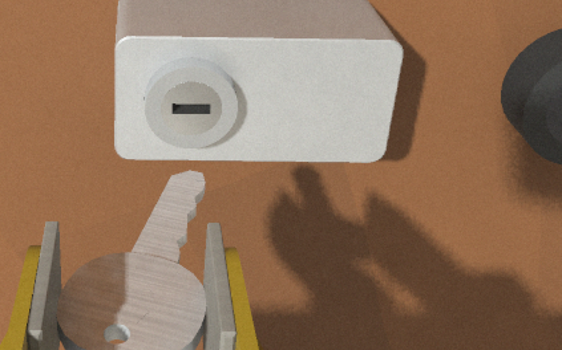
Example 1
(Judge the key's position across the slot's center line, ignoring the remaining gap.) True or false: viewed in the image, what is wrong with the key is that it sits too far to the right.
False
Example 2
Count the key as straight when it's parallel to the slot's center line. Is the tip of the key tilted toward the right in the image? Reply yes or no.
yes
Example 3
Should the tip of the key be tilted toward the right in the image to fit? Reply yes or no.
no
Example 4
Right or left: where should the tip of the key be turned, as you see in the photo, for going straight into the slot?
left
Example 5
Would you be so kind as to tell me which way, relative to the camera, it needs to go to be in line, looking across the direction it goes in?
Away from the camera
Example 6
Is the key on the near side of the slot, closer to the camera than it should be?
Yes
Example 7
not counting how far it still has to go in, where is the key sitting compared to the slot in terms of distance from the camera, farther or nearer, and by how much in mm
nearer, 1.1 mm
